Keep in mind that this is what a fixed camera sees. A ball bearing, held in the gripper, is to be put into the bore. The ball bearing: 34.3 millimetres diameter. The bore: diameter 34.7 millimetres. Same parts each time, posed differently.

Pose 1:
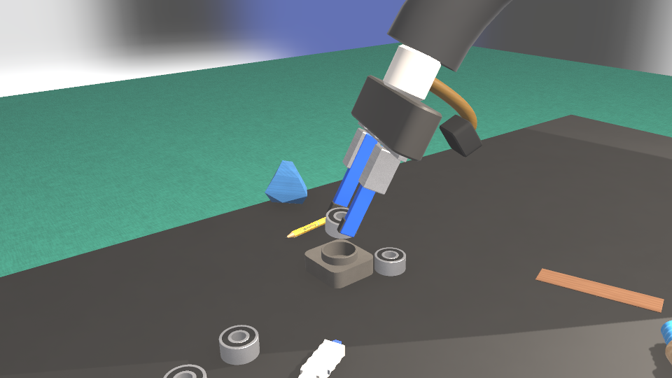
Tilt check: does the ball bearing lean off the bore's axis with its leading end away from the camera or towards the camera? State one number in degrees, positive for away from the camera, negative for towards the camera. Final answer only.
8
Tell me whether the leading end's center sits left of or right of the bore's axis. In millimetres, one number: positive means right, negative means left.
2.2
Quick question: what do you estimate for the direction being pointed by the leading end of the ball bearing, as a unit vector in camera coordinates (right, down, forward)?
[-0.06, 0.86, 0.51]
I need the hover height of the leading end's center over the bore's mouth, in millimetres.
24.4 mm

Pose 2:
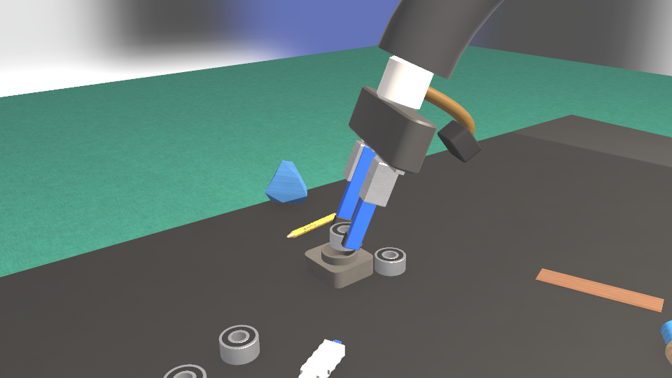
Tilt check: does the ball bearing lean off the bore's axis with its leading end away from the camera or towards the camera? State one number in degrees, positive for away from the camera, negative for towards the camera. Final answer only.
1
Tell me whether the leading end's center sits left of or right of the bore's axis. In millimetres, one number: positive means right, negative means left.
7.2
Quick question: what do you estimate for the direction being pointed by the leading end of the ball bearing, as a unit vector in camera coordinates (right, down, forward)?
[0.01, 0.92, 0.39]
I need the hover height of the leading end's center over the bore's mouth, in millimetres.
10.2 mm

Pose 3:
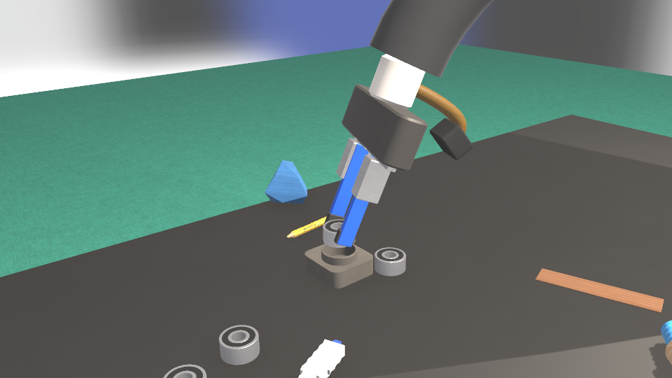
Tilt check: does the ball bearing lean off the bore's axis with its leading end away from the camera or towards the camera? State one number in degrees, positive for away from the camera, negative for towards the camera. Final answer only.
0
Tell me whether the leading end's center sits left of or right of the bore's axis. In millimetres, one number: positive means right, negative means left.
0.0
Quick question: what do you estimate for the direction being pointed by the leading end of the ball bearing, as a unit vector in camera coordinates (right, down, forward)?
[0.02, 0.92, 0.38]
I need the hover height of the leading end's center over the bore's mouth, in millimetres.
10.9 mm

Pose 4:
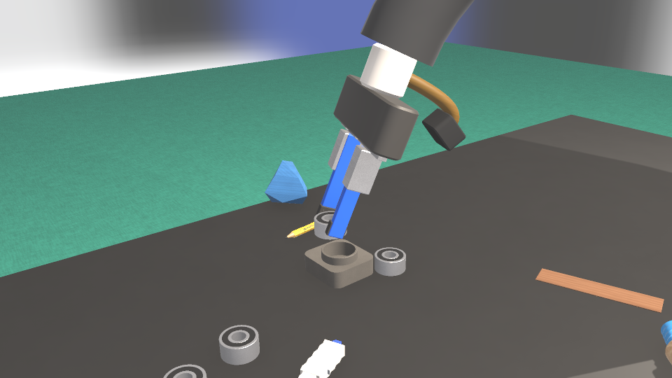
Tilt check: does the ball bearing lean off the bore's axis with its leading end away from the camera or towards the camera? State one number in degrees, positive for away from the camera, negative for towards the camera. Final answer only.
0
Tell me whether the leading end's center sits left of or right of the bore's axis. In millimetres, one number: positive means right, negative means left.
-8.9
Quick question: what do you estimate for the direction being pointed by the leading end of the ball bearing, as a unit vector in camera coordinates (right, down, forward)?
[0.02, 0.92, 0.38]
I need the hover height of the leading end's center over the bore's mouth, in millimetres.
22.3 mm

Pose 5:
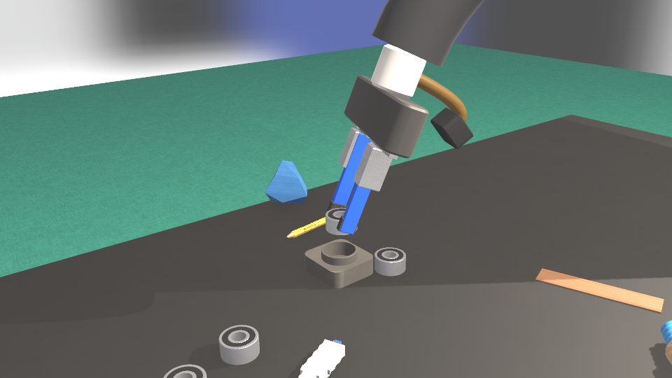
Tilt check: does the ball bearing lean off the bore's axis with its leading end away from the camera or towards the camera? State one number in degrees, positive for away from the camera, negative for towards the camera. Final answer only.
0
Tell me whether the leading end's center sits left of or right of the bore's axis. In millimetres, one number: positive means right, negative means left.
2.8
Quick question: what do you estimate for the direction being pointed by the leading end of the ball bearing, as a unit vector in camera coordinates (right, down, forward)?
[0.02, 0.92, 0.38]
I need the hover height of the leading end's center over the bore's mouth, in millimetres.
18.4 mm

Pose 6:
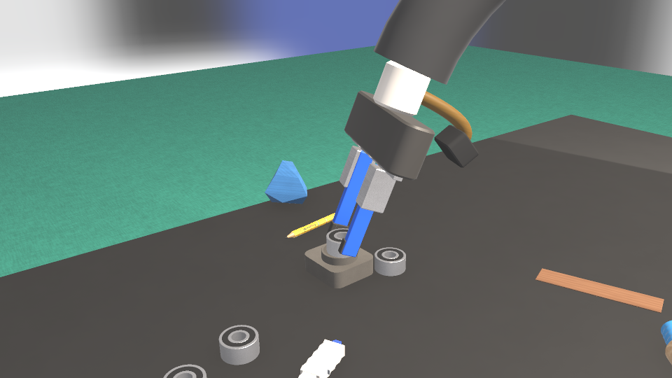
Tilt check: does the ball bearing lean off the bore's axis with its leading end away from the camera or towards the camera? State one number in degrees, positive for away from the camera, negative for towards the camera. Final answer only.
0
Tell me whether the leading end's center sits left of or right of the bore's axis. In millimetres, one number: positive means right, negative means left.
3.8
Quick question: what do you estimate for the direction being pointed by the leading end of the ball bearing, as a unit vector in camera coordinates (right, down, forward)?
[0.02, 0.92, 0.38]
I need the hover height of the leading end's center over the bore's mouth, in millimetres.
6.9 mm

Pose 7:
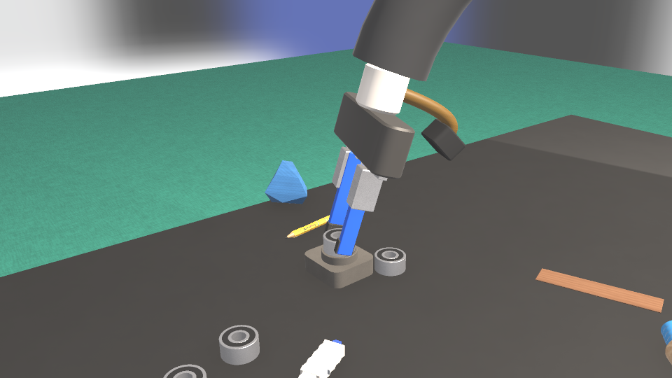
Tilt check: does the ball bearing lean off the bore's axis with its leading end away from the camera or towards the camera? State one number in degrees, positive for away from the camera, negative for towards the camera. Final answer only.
0
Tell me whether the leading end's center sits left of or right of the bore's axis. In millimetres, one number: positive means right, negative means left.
0.0
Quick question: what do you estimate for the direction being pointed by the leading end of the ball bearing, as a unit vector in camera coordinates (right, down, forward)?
[0.02, 0.92, 0.38]
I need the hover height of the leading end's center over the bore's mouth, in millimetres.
0.2 mm
